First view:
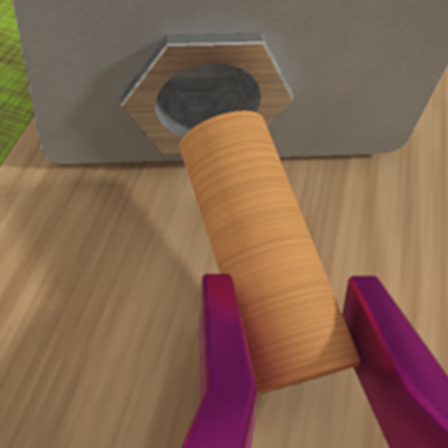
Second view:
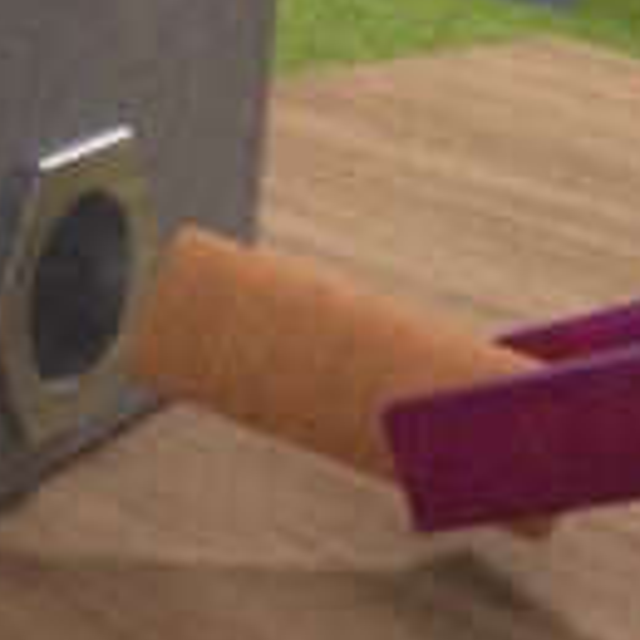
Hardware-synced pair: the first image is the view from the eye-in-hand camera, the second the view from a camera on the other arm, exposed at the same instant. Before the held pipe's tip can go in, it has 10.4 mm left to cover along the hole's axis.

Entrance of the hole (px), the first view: [208, 103]
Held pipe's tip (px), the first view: [221, 135]
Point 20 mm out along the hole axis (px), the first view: [219, 167]
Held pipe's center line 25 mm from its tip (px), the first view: [257, 235]
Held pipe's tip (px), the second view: [161, 302]
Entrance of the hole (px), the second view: [81, 290]
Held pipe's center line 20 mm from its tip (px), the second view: [309, 362]
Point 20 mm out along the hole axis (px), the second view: [222, 321]
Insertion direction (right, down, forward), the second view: [-0.83, -0.27, 0.49]
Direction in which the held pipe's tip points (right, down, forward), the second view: [-0.90, -0.40, 0.19]
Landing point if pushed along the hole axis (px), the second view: [89, 286]
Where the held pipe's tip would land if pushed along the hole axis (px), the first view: [215, 103]

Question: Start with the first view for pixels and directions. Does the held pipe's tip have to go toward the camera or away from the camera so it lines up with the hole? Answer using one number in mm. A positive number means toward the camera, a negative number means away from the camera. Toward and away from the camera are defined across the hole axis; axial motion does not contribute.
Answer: 0

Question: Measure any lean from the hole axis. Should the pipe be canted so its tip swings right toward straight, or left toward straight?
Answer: Right

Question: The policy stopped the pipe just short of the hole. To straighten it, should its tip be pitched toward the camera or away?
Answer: Its tip should be pitched away from the camera.

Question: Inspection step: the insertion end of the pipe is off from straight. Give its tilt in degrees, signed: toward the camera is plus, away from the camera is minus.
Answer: 17°

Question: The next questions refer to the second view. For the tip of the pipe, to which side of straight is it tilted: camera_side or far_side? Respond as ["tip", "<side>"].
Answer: ["tip", "camera_side"]

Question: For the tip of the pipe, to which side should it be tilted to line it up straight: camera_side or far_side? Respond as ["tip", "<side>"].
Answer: ["tip", "far_side"]

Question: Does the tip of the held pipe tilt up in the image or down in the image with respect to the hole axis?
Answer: Up

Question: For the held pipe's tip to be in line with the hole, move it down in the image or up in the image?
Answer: Down

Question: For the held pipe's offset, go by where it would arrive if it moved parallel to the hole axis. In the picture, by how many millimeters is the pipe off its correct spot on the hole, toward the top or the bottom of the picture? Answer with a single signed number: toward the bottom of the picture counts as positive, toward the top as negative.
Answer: -1 mm
